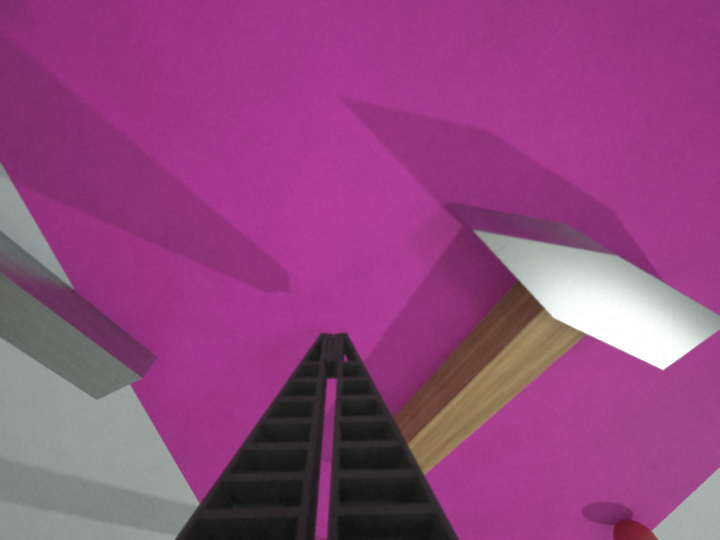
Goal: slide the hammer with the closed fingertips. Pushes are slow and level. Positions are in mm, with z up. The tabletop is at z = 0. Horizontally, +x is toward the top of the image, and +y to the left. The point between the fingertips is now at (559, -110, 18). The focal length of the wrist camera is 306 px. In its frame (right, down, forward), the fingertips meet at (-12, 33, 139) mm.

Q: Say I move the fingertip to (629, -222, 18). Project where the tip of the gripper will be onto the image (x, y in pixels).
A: (651, 185)

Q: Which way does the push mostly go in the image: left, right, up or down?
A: right

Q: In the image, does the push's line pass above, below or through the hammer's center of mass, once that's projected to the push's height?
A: Above it

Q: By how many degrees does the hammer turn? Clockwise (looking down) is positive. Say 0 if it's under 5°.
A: 50
